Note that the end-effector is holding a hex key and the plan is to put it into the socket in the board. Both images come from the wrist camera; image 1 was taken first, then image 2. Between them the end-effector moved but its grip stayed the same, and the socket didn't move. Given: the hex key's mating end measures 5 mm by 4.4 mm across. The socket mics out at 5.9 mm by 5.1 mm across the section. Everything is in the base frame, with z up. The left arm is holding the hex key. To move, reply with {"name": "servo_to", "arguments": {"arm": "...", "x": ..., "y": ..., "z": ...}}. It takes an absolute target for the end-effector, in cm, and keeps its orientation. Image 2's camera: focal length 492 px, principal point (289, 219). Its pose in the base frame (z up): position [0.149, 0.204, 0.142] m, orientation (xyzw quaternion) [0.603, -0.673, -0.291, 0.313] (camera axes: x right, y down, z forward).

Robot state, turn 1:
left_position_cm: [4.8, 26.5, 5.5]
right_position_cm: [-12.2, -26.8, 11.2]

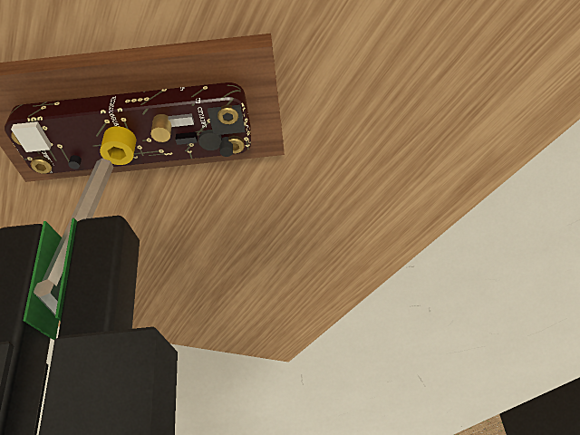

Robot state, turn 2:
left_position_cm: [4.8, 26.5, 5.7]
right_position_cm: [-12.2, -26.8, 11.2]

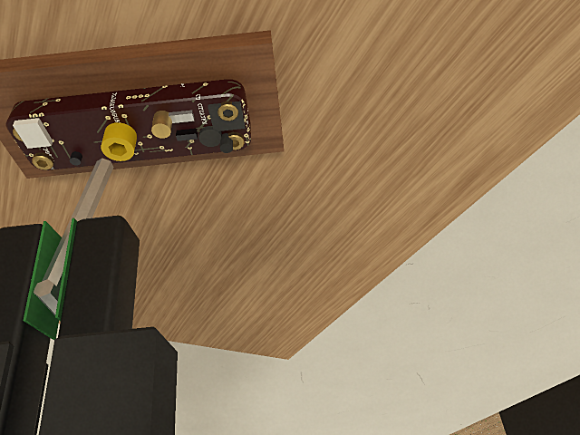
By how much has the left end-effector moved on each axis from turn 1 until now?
[0.0, 0.0, 0.2]
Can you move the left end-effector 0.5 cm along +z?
{"name": "servo_to", "arguments": {"arm": "left", "x": 4.8, "y": 26.5, "z": 6.2}}
